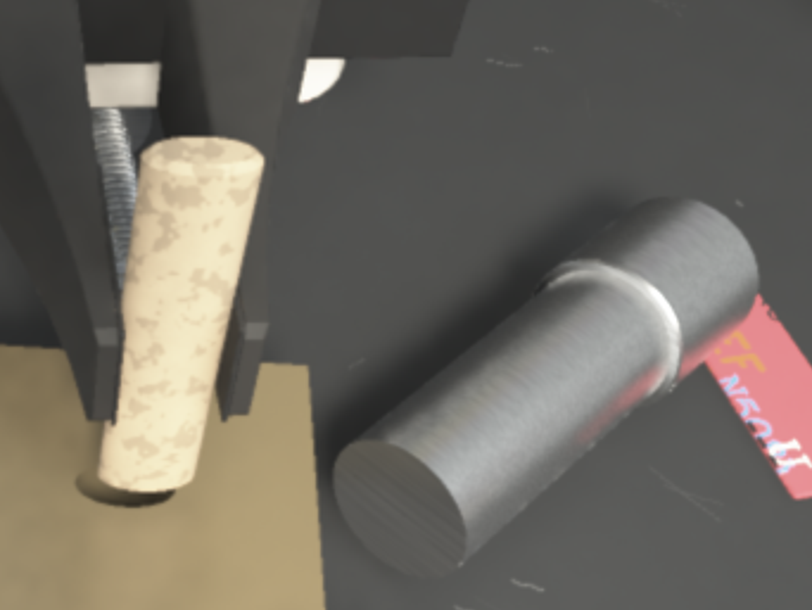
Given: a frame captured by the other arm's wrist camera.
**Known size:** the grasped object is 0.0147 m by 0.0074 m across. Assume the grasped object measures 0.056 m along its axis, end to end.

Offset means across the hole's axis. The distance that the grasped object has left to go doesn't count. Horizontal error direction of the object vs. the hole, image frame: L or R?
R
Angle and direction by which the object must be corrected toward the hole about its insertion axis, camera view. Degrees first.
7° clockwise
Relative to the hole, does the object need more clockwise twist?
Yes.
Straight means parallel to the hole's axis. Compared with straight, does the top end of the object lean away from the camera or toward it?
away
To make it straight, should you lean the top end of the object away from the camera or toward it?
toward
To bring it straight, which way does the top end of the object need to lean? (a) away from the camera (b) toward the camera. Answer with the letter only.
b
